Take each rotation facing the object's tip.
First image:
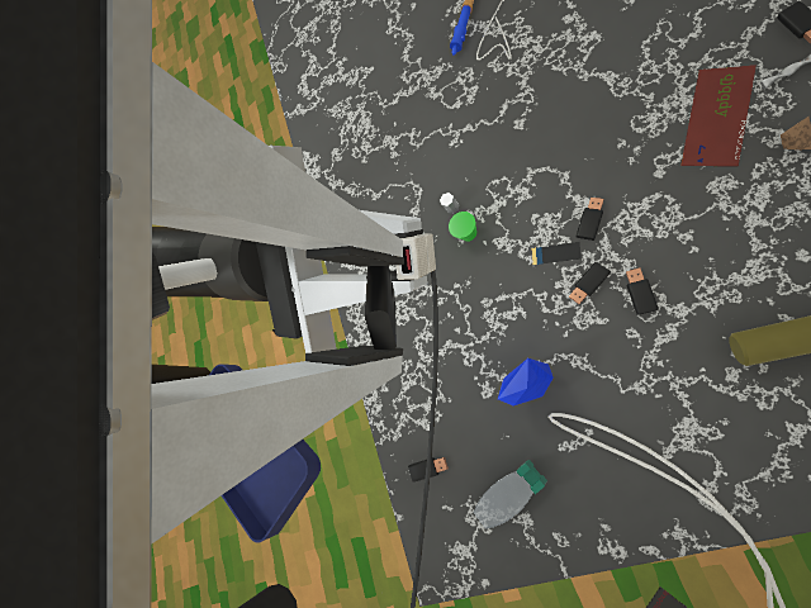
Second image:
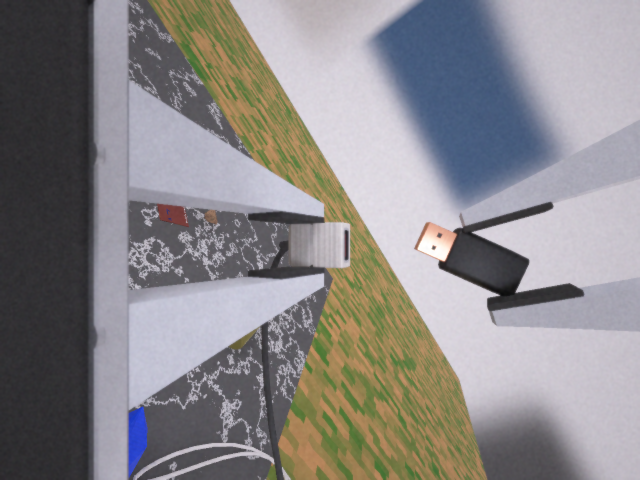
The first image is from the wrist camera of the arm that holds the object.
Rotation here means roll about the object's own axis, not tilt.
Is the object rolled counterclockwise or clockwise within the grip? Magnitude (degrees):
Clockwise, 12.2°

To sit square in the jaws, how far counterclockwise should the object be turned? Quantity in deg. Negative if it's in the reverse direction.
12.2

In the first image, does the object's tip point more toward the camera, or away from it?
Away
